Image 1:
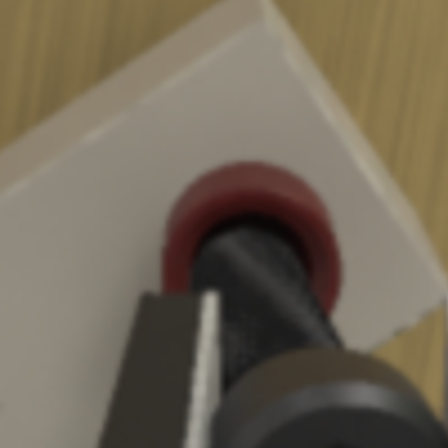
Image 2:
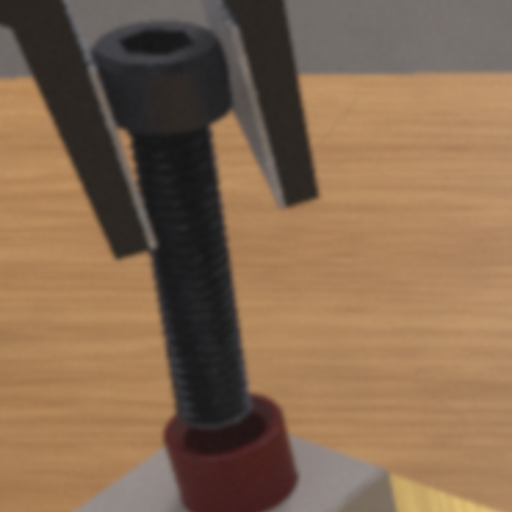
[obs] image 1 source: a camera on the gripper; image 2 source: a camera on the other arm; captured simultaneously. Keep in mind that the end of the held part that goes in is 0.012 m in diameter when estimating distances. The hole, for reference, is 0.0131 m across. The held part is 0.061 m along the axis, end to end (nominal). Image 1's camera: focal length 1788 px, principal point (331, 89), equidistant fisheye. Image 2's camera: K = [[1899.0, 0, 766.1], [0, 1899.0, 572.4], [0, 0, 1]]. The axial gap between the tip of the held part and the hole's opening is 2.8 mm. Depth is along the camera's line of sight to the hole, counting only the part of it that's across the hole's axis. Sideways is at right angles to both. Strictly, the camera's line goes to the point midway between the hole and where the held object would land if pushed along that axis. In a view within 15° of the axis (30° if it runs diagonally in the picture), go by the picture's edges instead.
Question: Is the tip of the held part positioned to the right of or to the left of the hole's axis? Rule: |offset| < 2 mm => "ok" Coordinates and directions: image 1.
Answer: ok
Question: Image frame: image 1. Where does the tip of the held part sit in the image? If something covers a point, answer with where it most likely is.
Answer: (244, 284)
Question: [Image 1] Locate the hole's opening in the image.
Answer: (251, 275)
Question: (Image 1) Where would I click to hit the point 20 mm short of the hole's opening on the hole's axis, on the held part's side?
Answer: (256, 331)
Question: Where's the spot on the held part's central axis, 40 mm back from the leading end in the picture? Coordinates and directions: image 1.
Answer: (299, 413)
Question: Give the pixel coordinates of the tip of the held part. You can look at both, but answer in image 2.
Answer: (214, 411)
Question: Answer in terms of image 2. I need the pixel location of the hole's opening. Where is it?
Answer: (222, 423)
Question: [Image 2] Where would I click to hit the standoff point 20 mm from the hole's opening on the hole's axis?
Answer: (193, 316)
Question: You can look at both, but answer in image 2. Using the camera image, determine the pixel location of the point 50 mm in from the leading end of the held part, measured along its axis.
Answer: (167, 115)
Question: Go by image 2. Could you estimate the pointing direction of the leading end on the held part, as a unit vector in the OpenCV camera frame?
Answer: [-0.04, 0.80, 0.60]
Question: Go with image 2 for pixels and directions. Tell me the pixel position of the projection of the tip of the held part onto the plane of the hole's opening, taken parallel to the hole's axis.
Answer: (218, 425)
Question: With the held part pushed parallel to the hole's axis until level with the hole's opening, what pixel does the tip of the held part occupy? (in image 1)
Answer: (244, 277)
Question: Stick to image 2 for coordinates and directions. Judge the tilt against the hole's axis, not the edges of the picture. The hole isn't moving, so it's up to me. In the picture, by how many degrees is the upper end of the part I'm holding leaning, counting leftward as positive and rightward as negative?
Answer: -5°
